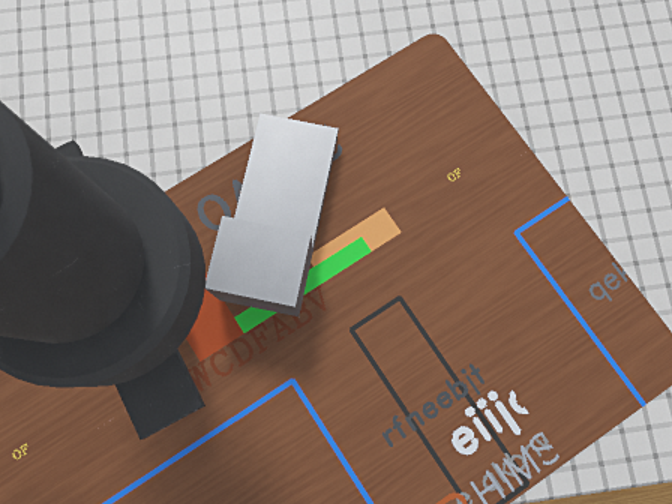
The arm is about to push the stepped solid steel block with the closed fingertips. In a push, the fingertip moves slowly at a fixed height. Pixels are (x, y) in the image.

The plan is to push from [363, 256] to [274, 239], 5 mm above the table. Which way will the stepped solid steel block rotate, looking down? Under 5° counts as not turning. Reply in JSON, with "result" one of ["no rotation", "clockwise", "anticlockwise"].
{"result": "no rotation"}
